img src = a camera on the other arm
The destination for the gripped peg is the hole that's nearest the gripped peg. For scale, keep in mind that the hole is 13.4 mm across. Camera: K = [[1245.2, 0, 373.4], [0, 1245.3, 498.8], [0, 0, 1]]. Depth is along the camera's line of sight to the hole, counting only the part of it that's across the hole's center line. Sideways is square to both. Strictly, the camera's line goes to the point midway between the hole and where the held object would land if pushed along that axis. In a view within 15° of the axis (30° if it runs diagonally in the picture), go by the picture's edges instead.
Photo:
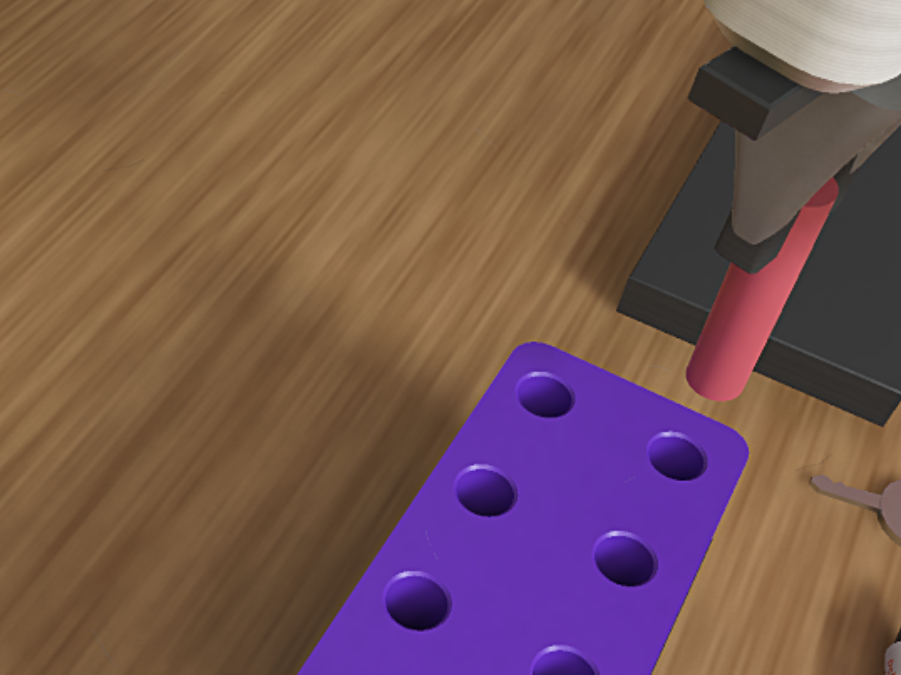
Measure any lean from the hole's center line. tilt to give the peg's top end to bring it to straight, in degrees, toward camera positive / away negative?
-2°
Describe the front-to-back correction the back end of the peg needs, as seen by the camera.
Leaning away from the camera
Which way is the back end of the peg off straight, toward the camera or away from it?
Toward the camera, by 2°.
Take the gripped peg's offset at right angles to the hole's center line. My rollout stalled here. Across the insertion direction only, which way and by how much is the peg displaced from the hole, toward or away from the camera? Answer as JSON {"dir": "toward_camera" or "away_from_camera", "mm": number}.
{"dir": "toward_camera", "mm": 1.1}
